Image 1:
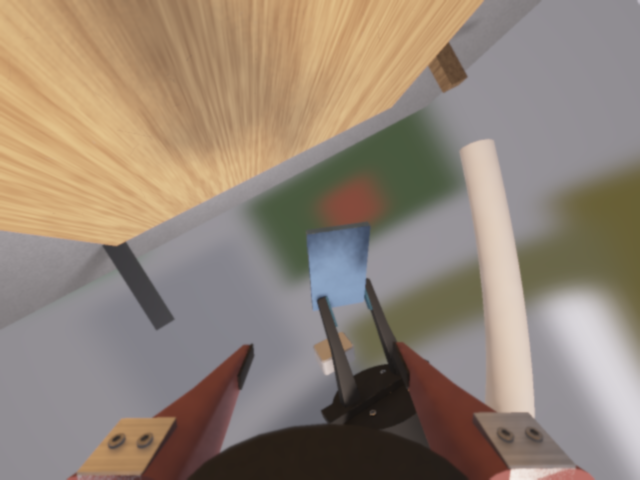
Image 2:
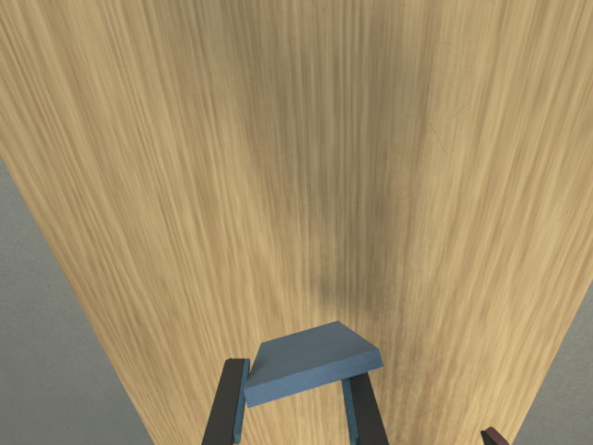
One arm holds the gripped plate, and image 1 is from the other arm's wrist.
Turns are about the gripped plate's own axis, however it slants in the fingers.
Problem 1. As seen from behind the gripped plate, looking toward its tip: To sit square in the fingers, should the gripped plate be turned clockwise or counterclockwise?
clockwise
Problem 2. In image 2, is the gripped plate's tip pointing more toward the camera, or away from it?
away
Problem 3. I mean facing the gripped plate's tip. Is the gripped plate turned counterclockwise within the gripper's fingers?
no
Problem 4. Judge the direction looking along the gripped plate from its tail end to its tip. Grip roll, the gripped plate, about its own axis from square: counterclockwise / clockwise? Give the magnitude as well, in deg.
counterclockwise, 17°
